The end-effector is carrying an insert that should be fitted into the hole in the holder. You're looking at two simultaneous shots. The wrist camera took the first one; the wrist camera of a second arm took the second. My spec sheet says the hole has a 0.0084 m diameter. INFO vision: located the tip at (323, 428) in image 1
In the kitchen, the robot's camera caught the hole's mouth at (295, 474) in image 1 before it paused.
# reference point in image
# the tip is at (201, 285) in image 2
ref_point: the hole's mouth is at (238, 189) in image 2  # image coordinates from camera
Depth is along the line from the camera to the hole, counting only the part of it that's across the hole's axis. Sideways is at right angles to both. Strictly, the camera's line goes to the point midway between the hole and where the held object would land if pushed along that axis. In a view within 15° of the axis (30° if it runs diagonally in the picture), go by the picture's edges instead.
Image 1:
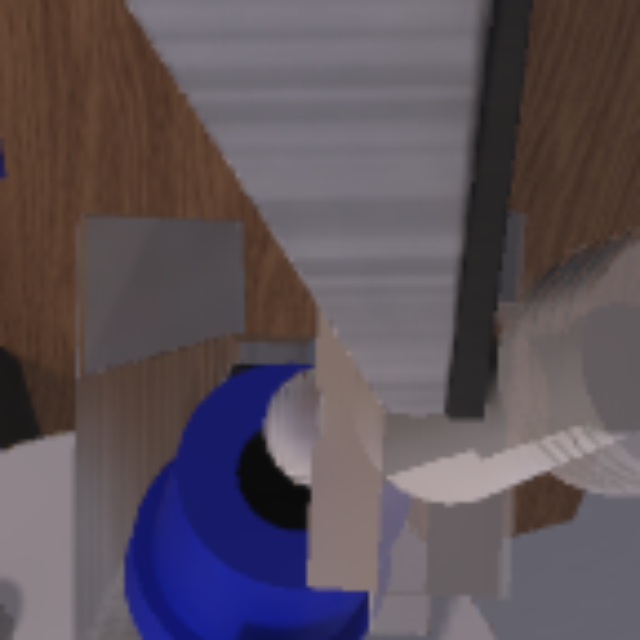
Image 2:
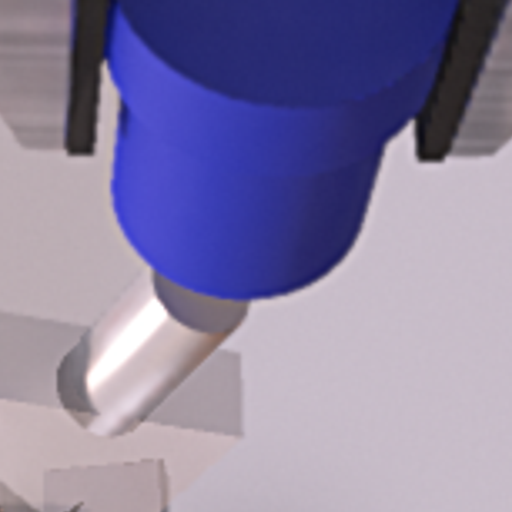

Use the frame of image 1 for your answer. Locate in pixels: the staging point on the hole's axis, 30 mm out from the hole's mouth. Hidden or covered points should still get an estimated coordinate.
(366, 307)
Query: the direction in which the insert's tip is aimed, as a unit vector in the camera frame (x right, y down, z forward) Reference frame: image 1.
[-0.20, -0.05, 0.98]
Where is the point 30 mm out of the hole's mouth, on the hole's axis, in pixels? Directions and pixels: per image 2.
(198, 395)
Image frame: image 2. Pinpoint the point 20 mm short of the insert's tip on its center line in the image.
(99, 394)
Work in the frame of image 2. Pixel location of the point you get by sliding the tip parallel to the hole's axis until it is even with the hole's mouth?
(219, 189)
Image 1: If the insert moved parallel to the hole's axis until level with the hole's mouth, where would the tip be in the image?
(295, 492)
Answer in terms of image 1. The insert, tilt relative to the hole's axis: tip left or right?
left
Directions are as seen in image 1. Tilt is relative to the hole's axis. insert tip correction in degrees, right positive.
9
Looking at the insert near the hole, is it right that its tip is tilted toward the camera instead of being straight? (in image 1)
No
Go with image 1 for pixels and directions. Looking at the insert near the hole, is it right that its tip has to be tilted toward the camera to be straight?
Yes
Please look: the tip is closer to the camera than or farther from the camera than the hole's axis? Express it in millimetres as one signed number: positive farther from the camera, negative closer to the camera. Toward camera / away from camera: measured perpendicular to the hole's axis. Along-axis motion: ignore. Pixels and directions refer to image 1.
-1.2
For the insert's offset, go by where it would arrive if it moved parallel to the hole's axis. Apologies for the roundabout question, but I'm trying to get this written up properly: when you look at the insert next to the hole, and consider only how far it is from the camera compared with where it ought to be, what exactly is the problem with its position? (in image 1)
It's too close to the camera
